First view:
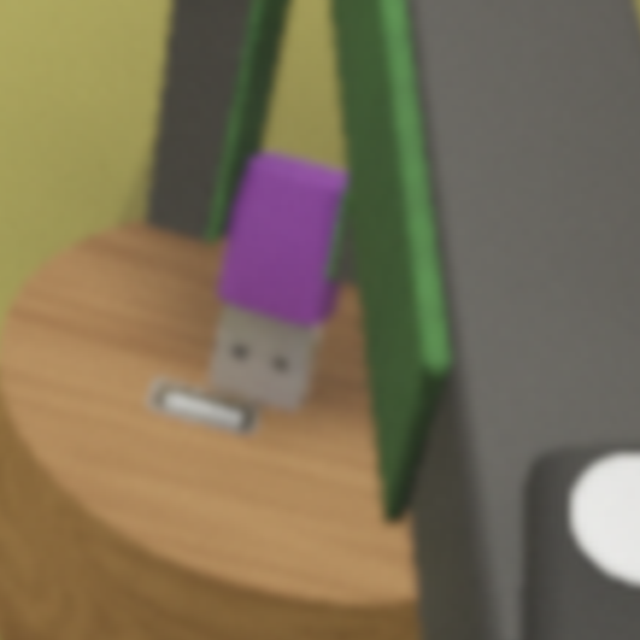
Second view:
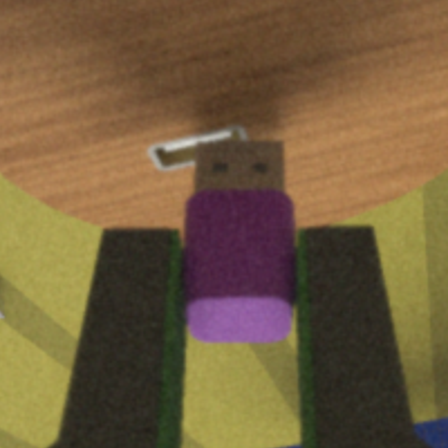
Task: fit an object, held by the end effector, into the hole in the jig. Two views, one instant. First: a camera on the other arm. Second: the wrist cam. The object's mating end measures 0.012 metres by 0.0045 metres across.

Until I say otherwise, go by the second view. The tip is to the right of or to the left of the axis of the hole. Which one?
right
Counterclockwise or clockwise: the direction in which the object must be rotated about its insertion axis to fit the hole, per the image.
counterclockwise
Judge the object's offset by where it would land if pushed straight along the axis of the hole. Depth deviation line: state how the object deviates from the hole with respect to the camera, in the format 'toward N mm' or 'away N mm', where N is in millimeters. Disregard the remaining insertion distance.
toward 2.5 mm
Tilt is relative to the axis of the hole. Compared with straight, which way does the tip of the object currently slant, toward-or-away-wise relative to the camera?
Away from the camera
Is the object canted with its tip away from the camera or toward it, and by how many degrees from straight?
Tip away from the camera, 15.3°
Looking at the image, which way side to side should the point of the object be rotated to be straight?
Left
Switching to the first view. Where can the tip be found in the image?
(257, 394)
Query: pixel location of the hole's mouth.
(204, 407)
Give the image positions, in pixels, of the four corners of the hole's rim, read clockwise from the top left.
(160, 382), (255, 409), (248, 432), (152, 405)
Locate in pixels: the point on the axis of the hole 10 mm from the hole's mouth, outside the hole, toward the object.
(219, 345)
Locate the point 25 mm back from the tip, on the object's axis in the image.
(296, 206)
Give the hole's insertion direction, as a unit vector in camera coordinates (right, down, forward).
[-0.16, 0.80, 0.58]
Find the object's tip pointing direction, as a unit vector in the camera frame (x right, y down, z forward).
[-0.16, 0.93, 0.33]
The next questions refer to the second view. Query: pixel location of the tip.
(240, 152)
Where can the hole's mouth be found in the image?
(199, 148)
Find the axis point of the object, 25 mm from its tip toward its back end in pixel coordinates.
(239, 291)
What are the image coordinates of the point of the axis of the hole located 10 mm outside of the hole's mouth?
(207, 211)
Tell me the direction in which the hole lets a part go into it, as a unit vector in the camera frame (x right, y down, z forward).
[-0.13, -0.95, 0.30]
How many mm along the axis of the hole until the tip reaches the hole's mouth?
3.1 mm
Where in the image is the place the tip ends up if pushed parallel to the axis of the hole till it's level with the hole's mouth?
(237, 133)
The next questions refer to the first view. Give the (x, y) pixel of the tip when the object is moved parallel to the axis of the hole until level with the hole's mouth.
(252, 413)
